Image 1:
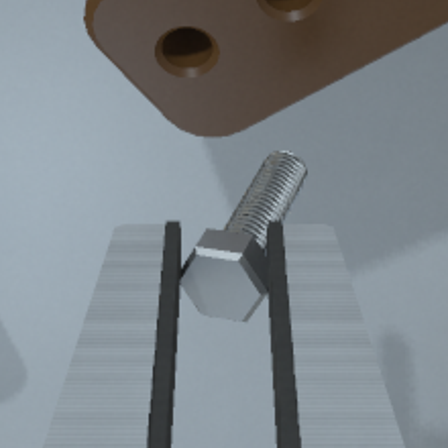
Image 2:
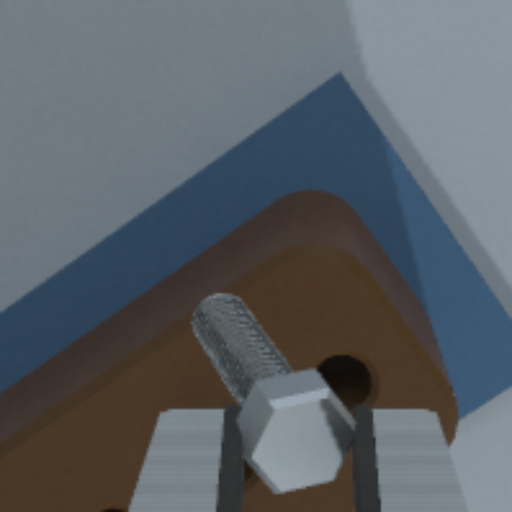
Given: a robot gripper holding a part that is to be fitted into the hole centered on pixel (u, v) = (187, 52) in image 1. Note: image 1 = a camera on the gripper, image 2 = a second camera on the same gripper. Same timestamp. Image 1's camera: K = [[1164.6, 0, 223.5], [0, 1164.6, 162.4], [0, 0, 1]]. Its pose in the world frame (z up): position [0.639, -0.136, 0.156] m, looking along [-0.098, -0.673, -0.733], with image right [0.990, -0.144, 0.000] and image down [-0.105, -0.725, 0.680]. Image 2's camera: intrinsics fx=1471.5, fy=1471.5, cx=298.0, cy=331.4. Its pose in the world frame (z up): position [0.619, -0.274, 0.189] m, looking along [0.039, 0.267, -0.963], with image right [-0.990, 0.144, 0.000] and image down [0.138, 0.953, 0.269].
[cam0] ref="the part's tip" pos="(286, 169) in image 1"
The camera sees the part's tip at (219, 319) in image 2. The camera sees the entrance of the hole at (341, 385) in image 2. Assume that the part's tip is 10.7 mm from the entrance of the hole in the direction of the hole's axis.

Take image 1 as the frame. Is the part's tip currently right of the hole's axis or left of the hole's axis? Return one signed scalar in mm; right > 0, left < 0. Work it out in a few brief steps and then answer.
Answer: Tip at (286, 169), hole at (187, 52)
Gap along the axis ≈ 10.7 mm
Pushed straight in, it lands at (282, 114)
Its miss has a component of 95.0 px right
Scale that way ≈ 7.64 px/mm
Offset = 95.0 / 7.64 = 12.4 mm
Answer: 12.4
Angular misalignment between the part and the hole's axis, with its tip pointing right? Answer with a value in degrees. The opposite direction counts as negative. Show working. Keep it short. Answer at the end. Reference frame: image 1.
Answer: Tip at (286, 169)
20 mm back along its center line: (236, 258)
If it were straight, that would be at (292, 288)
The difference has a component of 56.5 px left
At about 8.78 px/mm, that's 56.5 / 8.78 = 6.4 mm
Its back end leans asin(6.4 / 20) = 19° that way, so its tip points right
Answer: 19
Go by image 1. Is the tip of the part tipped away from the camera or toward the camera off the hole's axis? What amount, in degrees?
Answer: Away, 11°
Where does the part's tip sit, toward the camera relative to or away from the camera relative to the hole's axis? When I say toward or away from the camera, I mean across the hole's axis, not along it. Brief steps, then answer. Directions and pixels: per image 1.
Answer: Image 1: tip at (286, 169), hole at (187, 52)
Image 2: tip at (219, 319), hole at (341, 385)
Let g be the gap along the axis, d the offset away from image 1's camera, and s the offset to the right in image 1
s ≈ 12.4 mm
In image 1 it looks 14.3 mm out along the axis: 0.61 g + 0.79 d - 0.05 s = 14.3
In image 2 it looks -7.7 mm out along the axis: 0.31 g - 0.95 d - 0.08 s = -7.7
Solving: g = 10.8 mm, d = 10.6 mm
Answer: Away
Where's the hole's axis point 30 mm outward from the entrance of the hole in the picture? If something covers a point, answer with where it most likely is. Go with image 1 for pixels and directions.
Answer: (180, 220)
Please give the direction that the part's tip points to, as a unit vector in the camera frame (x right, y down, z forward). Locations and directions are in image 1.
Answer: [0.33, -0.50, 0.80]
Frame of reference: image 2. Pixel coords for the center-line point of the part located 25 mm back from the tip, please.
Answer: (301, 440)
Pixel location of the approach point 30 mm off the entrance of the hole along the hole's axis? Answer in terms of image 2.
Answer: (351, 488)
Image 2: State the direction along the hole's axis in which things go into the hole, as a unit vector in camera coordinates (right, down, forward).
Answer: [0.00, -0.27, 0.96]
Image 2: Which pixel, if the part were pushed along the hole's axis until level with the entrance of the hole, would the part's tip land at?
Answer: (224, 292)
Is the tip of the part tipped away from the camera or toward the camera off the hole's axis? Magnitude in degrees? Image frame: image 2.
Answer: Toward, 10°
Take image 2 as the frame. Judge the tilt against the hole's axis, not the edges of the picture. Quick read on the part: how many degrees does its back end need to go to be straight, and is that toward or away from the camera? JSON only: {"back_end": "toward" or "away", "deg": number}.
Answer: {"back_end": "toward", "deg": 10}
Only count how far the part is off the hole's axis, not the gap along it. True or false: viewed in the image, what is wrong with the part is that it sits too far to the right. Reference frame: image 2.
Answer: False
